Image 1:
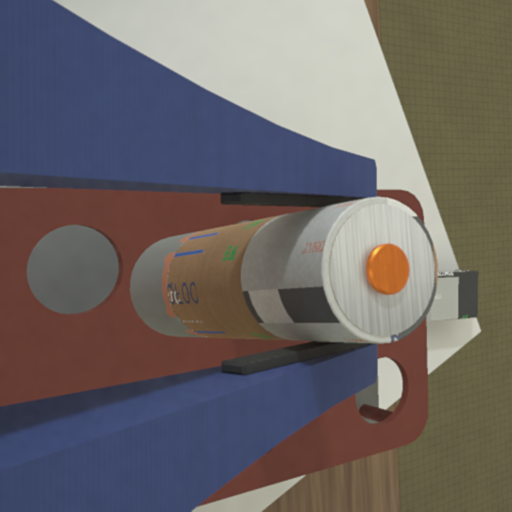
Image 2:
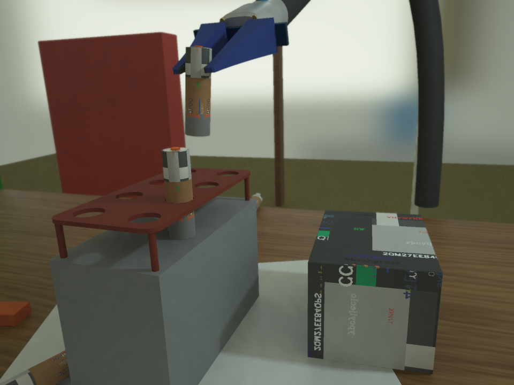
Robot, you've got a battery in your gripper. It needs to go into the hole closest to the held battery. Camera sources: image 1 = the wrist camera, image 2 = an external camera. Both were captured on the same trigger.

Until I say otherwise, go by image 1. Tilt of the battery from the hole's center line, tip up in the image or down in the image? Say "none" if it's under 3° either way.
Down

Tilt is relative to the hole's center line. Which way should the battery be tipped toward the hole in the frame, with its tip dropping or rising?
rising

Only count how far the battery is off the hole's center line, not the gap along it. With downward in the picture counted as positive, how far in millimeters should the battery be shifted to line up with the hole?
-0.6 mm

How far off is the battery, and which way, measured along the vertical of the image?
0.6 mm toward the bottom

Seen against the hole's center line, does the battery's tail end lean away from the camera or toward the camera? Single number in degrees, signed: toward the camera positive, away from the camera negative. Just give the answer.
1

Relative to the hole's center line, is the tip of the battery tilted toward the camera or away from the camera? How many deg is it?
Away, 1°

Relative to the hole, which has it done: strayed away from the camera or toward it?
away

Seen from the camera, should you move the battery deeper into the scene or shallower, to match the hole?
Shallower

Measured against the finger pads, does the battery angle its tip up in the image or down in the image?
Down
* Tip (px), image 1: (180, 286)
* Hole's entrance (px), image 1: (77, 269)
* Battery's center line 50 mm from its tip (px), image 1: (309, 275)
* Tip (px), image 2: (197, 134)
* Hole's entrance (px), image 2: (206, 184)
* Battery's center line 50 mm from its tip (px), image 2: (198, 73)
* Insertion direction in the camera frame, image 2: [0.03, 0.96, 0.27]
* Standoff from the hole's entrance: 45.4 mm
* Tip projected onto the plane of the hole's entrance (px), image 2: (201, 186)
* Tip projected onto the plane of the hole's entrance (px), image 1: (104, 275)

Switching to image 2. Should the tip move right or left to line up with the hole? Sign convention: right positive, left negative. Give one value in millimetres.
4.7

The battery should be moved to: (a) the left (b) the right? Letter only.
b
